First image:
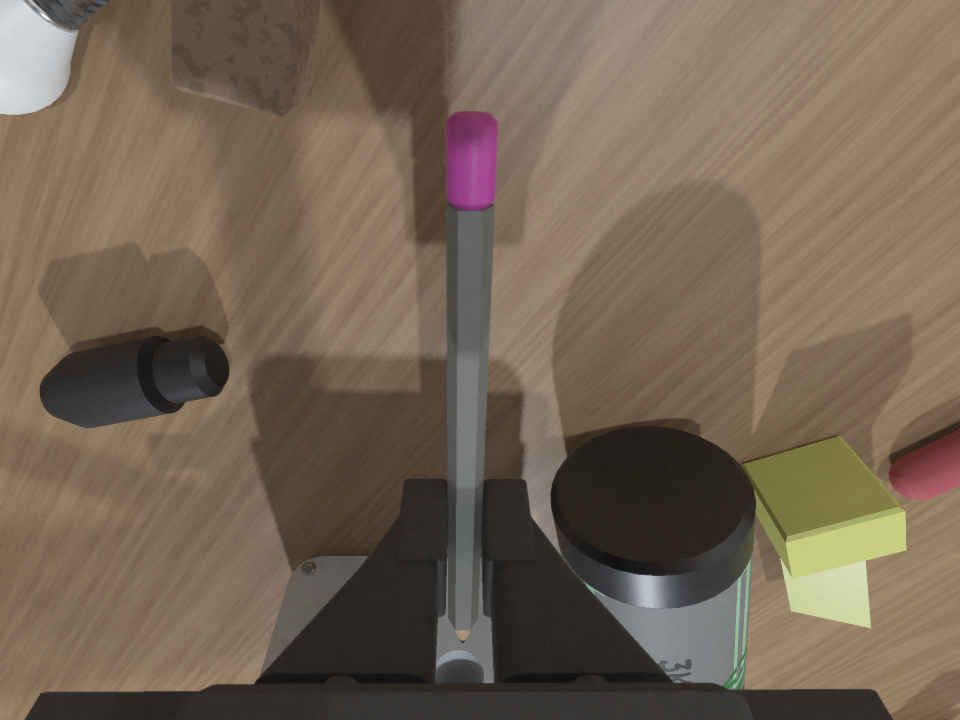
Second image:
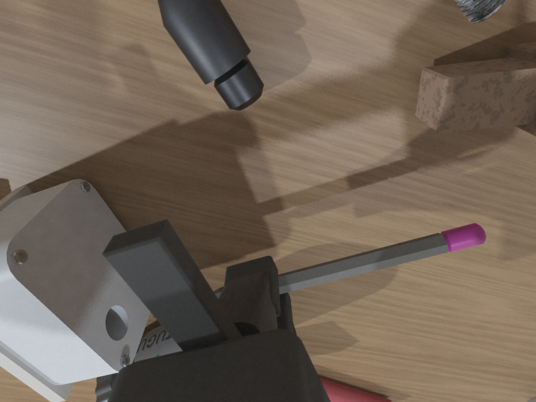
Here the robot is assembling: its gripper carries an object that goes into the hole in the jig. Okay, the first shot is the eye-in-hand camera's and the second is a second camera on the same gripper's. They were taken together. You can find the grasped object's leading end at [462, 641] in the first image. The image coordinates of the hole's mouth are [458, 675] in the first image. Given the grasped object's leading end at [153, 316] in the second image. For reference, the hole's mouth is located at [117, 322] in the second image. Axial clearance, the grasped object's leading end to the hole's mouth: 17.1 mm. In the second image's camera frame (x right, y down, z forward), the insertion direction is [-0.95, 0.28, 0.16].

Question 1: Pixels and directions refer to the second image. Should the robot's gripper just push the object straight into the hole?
Yes. It's lined up and straight, so push it straight in.
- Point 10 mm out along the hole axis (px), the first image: [459, 654]
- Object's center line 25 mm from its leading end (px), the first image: [463, 581]
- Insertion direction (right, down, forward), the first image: [-0.03, 0.85, 0.53]
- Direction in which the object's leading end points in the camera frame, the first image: [-0.02, 0.85, 0.53]
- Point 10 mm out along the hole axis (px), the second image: [138, 317]
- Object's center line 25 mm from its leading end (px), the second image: [208, 302]
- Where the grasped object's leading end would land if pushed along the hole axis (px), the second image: [117, 325]
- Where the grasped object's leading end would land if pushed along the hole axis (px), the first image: [461, 677]
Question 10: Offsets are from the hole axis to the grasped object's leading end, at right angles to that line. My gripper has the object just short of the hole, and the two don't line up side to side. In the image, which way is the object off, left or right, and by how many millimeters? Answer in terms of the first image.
Right, 0.9 mm
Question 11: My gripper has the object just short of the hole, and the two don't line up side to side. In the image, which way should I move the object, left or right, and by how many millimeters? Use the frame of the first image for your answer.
Left, 0.9 mm
